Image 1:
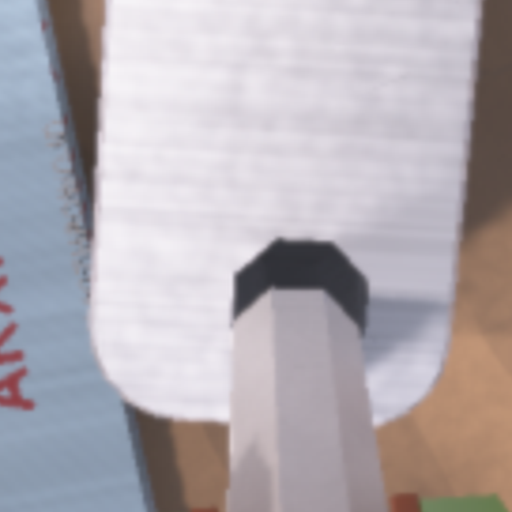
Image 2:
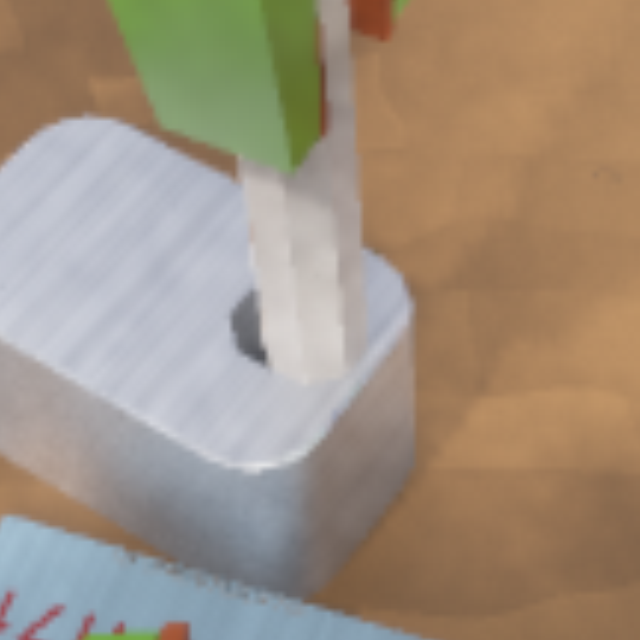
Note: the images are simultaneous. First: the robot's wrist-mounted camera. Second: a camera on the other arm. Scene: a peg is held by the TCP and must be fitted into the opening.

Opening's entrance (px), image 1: (300, 304)
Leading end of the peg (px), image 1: (294, 349)
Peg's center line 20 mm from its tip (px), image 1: (299, 429)
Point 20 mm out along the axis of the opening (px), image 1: (306, 379)
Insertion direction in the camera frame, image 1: [-0.03, -0.22, 0.97]
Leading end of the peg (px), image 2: (315, 339)
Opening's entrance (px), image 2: (285, 322)
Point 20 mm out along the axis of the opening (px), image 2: (273, 220)
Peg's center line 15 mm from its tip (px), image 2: (307, 265)
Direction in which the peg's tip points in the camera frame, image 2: [0.00, 0.61, 0.79]
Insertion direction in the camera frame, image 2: [0.00, 0.61, 0.79]
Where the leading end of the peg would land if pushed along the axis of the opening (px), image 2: (315, 340)
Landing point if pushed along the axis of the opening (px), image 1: (294, 348)
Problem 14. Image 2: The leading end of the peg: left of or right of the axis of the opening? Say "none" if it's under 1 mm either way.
Right
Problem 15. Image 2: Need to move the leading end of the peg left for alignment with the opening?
Yes
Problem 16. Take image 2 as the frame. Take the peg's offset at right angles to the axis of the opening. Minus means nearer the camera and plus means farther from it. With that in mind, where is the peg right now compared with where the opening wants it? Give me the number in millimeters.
-3.0 mm
